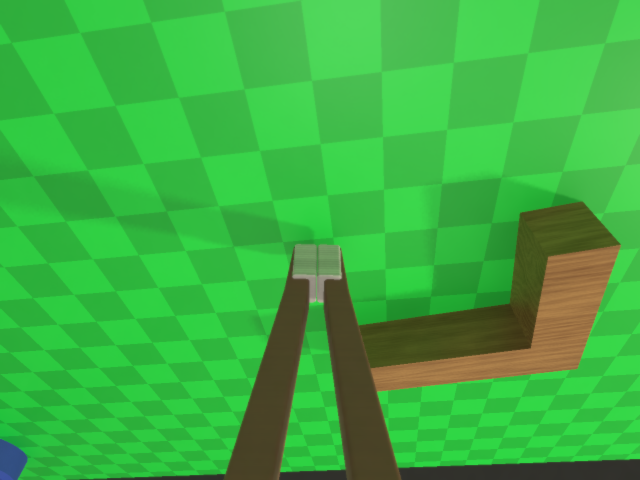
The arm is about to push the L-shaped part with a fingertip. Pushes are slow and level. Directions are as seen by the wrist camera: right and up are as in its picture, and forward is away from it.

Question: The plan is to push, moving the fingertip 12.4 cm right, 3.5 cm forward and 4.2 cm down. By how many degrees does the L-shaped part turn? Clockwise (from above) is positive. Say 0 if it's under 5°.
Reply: 24

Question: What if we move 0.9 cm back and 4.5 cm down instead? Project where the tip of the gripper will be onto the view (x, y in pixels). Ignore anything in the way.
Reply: (317, 382)
